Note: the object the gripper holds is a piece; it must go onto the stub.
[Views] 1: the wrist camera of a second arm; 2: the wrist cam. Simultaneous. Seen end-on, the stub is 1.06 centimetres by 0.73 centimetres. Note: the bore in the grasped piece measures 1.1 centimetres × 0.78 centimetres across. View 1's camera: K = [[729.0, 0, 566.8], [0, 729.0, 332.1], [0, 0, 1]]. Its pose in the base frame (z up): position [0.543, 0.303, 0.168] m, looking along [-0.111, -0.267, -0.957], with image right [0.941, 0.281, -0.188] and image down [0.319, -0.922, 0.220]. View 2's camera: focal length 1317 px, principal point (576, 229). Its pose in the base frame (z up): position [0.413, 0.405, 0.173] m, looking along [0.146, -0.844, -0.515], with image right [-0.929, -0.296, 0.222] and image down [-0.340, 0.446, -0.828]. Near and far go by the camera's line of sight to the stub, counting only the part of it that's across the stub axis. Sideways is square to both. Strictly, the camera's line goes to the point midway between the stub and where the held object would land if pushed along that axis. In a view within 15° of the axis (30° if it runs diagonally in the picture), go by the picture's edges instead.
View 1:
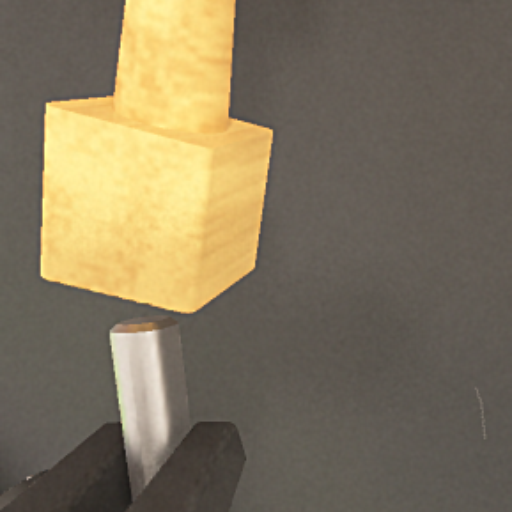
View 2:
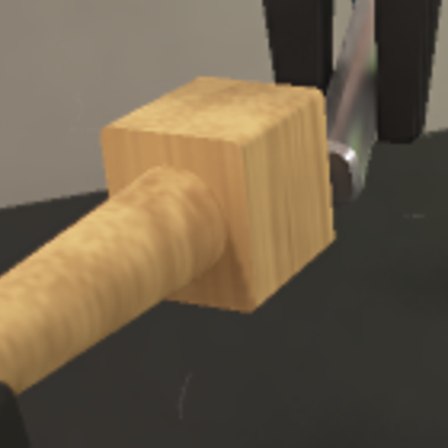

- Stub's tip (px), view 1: (144, 319)
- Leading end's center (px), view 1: (158, 272)
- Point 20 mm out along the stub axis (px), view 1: (126, 179)
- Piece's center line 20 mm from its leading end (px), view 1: (172, 123)
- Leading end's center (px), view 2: (266, 160)
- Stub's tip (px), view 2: (332, 178)
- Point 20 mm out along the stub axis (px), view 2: (309, 263)
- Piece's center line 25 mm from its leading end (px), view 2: (157, 235)
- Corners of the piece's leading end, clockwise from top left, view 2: (195, 74), (324, 88), (335, 244), (212, 227)
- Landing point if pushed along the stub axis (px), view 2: (276, 131)
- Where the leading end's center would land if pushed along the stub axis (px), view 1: (165, 327)
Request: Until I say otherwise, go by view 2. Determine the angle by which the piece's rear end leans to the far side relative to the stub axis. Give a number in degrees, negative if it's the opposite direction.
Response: -4.0
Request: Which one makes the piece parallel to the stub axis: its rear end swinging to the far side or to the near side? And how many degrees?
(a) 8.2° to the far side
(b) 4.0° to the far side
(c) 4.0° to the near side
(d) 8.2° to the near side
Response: b
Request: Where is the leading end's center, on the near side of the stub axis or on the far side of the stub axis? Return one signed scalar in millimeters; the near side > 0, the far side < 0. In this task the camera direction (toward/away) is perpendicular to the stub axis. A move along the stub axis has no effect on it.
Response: +4.5
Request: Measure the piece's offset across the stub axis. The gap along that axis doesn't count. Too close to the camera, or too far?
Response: Too close.
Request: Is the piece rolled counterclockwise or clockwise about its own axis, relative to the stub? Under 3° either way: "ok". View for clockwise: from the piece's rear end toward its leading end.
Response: ok
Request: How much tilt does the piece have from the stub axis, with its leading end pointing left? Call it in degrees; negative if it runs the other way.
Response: -19.6
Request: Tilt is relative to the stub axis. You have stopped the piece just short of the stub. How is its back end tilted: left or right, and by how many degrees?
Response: Left, 19.6°
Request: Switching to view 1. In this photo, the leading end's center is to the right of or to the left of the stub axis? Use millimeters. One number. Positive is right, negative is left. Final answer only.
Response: +2.5
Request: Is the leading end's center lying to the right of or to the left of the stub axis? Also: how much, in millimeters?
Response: Right, 2.5 mm
